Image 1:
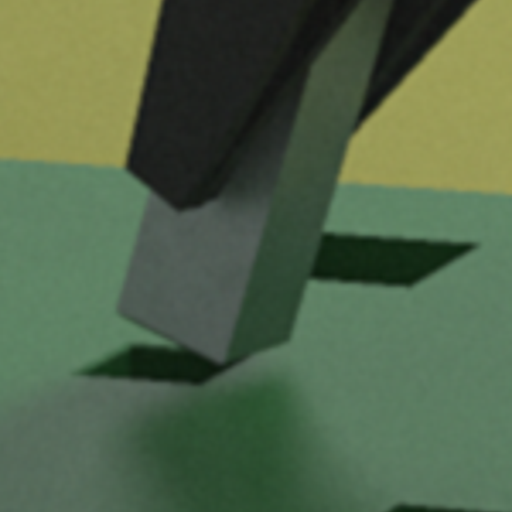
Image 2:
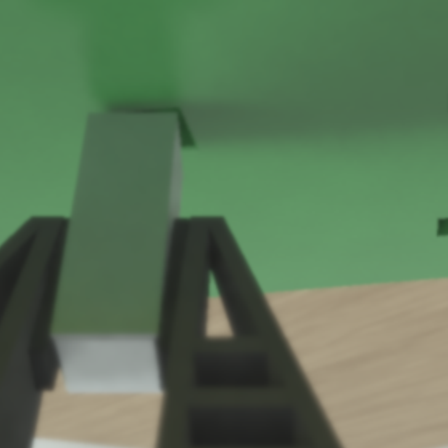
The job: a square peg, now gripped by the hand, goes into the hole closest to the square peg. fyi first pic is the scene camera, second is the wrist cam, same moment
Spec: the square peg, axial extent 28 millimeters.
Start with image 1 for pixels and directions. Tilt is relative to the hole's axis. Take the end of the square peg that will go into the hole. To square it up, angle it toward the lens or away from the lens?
Toward the lens
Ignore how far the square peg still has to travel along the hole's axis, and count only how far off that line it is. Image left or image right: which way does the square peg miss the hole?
Image right
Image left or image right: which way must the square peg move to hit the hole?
Image left
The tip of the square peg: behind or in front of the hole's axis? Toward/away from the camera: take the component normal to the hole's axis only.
In front
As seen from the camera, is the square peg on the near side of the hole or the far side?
near
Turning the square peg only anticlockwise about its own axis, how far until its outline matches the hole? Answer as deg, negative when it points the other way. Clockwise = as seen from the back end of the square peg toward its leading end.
8
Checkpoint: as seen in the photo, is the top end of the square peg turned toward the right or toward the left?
right
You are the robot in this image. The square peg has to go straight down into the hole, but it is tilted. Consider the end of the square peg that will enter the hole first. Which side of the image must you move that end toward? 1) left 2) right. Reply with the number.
2
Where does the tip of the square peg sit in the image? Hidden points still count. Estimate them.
(201, 330)
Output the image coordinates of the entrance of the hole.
(163, 363)
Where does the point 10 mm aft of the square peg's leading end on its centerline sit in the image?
(240, 198)
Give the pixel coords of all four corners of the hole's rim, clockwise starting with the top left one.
(74, 373), (130, 343), (251, 353), (198, 384)
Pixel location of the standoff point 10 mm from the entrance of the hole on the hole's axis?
(159, 221)
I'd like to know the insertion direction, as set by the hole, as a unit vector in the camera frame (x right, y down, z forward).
[0.00, 0.96, 0.28]
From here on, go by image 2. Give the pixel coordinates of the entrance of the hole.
(144, 133)
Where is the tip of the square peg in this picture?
(137, 142)
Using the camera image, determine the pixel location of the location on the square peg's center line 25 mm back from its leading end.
(113, 343)
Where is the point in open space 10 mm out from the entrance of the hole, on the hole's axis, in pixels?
(144, 219)
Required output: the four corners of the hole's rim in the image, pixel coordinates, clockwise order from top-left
(90, 117), (177, 108), (195, 148), (114, 156)
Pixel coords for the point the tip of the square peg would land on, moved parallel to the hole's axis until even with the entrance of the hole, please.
(137, 120)
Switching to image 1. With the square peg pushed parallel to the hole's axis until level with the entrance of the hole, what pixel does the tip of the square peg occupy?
(202, 366)
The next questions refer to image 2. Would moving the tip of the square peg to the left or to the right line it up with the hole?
Right
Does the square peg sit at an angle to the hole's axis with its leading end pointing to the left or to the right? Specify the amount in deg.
Right, 4°
